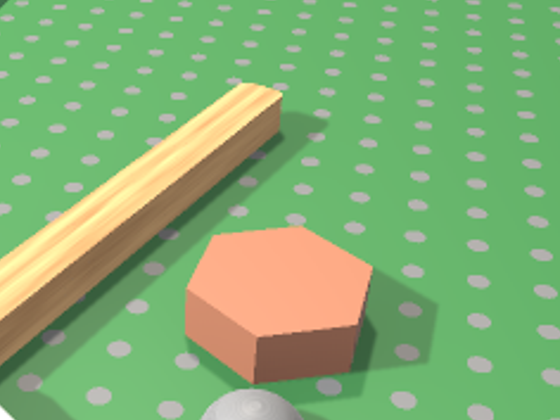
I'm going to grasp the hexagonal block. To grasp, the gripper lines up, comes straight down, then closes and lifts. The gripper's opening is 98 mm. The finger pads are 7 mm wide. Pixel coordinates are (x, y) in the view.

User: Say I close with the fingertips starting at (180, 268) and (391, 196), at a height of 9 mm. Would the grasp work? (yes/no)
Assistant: no
